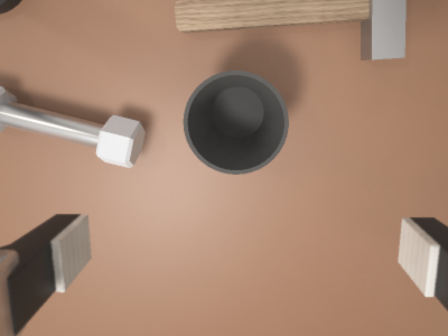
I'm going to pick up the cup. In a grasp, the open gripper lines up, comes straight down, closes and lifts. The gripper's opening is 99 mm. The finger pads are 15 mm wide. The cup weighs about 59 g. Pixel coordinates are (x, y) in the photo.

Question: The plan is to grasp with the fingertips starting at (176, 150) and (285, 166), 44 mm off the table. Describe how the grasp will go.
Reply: It slips out as the fingers close.
